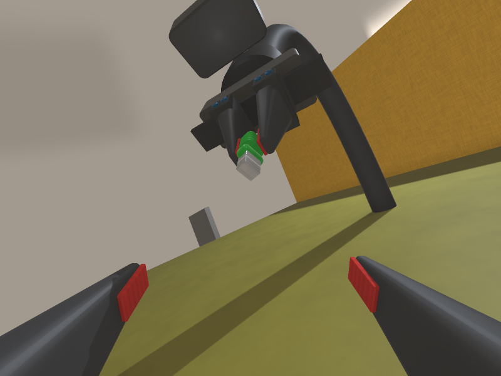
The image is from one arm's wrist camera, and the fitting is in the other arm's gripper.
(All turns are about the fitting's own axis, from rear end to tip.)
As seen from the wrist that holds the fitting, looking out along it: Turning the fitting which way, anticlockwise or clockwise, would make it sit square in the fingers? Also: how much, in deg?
Anticlockwise, 17°
